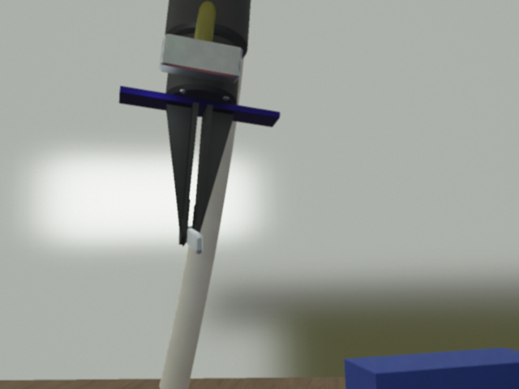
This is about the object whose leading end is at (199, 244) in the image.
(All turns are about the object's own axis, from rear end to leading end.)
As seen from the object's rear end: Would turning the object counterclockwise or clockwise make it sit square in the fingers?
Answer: Counterclockwise
